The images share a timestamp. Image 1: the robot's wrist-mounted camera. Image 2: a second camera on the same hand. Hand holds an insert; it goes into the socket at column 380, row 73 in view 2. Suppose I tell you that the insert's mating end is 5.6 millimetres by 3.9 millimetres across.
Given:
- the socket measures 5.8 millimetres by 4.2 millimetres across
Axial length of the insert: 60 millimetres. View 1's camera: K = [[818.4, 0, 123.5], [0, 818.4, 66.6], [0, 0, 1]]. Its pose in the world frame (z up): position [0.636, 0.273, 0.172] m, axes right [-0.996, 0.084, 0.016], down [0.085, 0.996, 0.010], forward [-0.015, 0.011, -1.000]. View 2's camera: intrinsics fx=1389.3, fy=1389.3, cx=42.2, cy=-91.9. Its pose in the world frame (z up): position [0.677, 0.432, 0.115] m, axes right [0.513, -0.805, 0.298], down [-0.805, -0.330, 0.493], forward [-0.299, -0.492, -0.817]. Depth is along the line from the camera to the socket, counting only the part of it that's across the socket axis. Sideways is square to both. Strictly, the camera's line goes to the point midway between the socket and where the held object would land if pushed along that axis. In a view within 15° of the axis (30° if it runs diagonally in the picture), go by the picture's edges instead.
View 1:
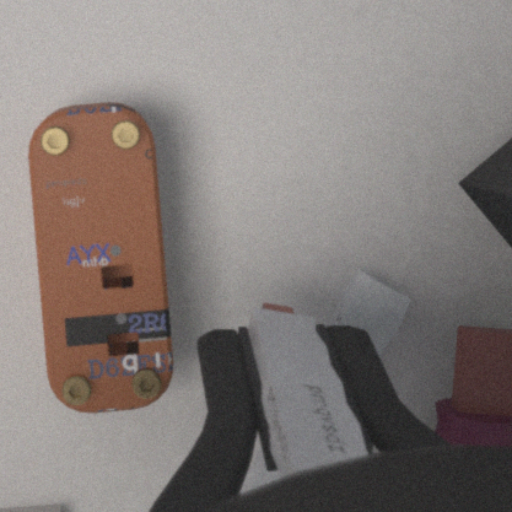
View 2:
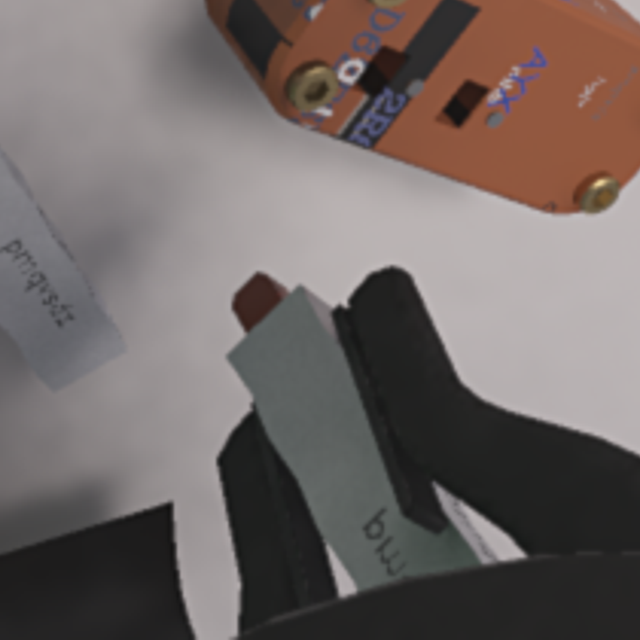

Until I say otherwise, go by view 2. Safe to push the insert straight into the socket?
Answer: No. Tilt the insert's rear end 7 deg away from the viewer, pivoting on its tip. Twist it 14 deg anticlockwise, as seen from its rear end. Move the insert 24.3 mm to the right and 16.7 mm toward the viewer. Then slide it straight in.
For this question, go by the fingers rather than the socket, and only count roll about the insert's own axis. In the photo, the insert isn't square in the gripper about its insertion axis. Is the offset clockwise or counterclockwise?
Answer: Clockwise
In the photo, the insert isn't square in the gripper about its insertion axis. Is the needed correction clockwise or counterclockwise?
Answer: Counterclockwise
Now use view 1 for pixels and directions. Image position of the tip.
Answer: [274, 310]
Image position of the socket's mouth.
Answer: [123, 344]
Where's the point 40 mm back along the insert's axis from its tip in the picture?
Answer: [311, 427]
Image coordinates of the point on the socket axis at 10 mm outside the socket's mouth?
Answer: [124, 364]
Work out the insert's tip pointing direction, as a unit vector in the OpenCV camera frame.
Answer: [0.05, -0.12, 0.99]
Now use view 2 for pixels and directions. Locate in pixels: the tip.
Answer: [252, 287]
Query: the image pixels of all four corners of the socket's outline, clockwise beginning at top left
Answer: [383, 45], [410, 57], [377, 100], [350, 89]
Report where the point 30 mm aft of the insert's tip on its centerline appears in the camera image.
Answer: [378, 495]
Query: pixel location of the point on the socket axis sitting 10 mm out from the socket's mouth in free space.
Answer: [431, 133]
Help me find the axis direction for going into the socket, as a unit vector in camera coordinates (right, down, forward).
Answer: [-0.30, -0.49, 0.82]
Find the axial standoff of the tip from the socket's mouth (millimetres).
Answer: 0.4 mm
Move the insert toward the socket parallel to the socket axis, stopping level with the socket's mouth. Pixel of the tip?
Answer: [251, 285]
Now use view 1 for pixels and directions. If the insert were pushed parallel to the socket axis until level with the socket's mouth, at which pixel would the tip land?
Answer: [274, 310]
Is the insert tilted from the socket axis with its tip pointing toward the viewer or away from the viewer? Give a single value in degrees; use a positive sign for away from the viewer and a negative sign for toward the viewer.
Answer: -5
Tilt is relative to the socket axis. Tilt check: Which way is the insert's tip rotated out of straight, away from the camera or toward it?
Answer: The tip is rotated 5° toward the camera.
